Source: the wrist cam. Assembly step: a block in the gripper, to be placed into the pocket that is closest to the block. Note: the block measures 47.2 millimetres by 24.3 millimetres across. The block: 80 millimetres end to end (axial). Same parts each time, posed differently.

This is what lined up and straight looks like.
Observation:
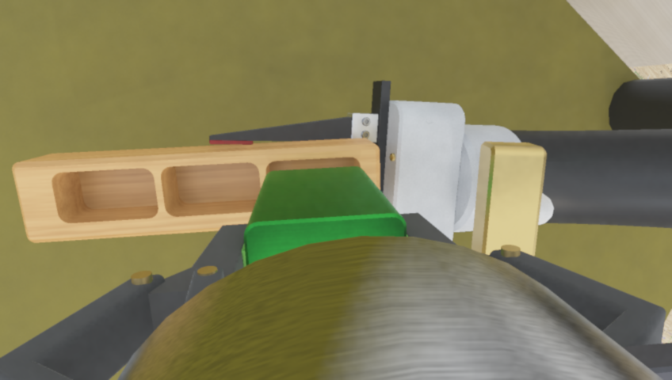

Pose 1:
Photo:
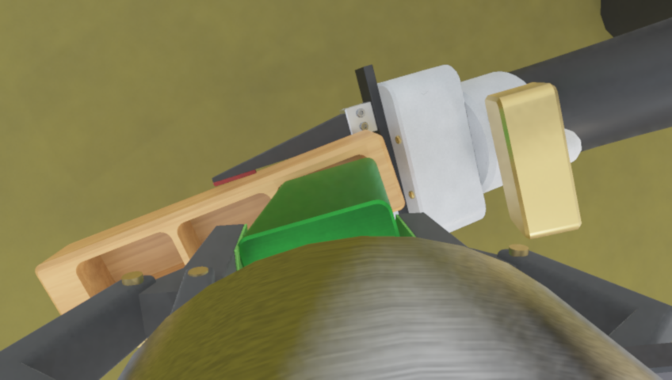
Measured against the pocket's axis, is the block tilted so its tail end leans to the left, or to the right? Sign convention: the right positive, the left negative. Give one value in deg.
-9
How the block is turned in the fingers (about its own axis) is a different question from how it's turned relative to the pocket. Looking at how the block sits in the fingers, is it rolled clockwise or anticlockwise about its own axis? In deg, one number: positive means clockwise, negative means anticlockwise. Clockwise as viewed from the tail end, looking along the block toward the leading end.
-15
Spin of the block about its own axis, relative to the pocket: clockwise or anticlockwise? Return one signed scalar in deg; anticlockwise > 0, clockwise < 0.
-3
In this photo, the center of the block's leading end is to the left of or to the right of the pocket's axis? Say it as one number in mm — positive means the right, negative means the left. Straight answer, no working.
0.8
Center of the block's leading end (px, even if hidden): [333, 193]
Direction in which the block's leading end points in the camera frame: [0.04, -0.23, 0.97]

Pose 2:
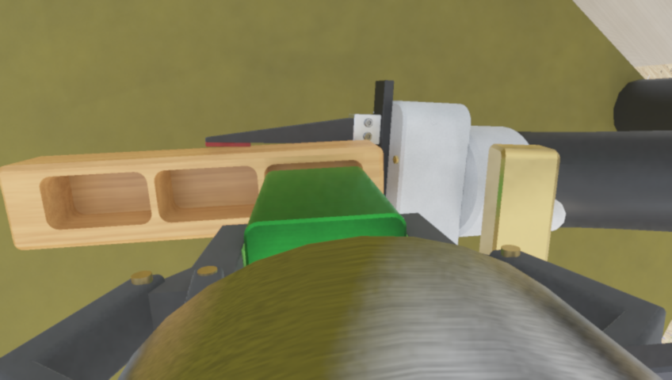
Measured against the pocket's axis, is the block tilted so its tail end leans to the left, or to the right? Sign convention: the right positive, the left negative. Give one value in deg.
0
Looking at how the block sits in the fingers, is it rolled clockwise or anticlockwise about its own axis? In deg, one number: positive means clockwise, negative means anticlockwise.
0
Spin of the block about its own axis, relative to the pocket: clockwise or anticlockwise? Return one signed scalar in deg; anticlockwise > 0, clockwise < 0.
0
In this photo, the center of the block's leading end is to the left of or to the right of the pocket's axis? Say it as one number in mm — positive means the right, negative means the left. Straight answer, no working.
0.0
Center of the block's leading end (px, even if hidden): [316, 193]
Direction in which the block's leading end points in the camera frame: [-0.09, -0.23, 0.97]

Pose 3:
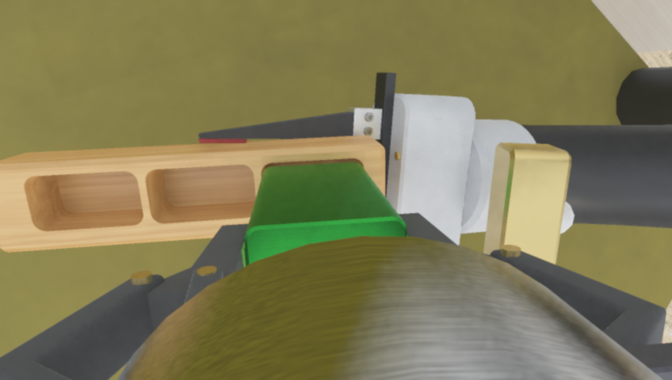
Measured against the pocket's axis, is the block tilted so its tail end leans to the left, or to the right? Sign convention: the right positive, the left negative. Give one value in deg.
0
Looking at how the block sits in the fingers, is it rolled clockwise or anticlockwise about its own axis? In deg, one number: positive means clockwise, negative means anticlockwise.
0
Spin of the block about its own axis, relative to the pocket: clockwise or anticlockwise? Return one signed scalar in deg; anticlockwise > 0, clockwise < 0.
0
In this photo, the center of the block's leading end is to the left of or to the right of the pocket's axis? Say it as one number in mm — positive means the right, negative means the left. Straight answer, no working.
-0.1
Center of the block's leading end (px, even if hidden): [314, 188]
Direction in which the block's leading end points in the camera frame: [-0.10, -0.27, 0.96]

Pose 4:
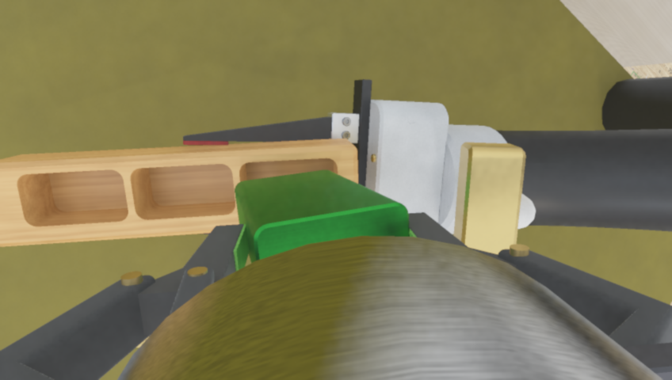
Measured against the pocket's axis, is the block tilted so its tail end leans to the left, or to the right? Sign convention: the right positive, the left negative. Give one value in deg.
12
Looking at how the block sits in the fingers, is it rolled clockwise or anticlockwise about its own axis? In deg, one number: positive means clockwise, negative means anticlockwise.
-3
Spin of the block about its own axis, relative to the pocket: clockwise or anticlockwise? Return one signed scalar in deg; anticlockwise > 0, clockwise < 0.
3
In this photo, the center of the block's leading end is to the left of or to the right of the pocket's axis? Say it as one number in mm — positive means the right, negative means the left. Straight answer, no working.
-0.8
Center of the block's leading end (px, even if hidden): [287, 200]
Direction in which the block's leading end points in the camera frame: [-0.29, -0.17, 0.94]

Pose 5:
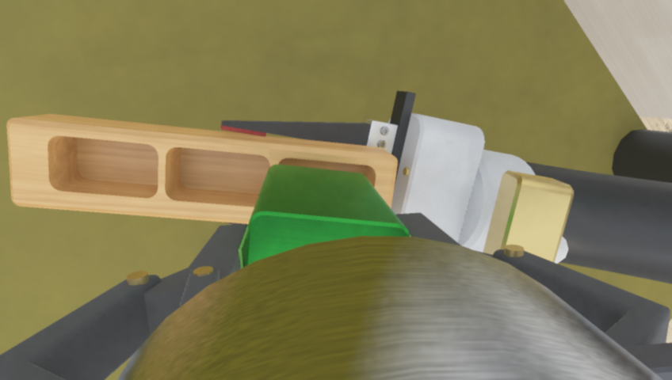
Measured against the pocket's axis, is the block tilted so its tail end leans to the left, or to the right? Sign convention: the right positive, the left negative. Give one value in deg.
0
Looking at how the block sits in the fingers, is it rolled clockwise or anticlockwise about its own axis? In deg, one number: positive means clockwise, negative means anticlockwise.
9
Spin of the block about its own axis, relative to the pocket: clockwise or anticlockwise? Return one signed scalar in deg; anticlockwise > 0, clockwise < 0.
-1
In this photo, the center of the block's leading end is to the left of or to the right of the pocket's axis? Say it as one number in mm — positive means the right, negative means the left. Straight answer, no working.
-5.1
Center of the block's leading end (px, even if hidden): [316, 193]
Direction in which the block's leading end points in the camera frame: [-0.09, -0.23, 0.97]

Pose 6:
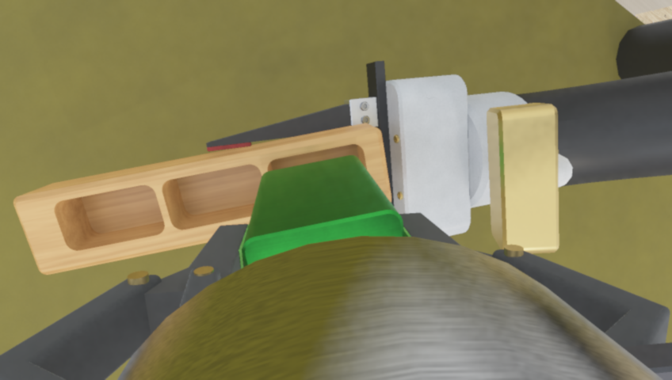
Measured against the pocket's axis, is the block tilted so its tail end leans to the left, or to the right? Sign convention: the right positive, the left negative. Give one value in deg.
1
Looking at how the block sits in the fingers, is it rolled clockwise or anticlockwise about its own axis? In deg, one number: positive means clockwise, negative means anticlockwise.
-8
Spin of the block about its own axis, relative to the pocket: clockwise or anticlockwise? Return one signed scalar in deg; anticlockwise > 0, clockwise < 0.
0
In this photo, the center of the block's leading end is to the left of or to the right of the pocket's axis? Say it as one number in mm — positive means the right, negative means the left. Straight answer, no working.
-3.0
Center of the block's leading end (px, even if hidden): [314, 187]
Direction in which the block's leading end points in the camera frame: [-0.10, -0.28, 0.95]
